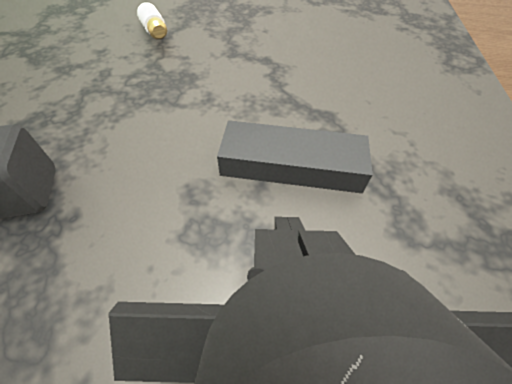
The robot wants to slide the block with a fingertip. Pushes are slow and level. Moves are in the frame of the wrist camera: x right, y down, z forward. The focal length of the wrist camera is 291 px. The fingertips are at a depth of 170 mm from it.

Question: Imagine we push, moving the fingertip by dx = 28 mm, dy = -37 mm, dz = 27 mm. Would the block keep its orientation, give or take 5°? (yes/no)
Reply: no
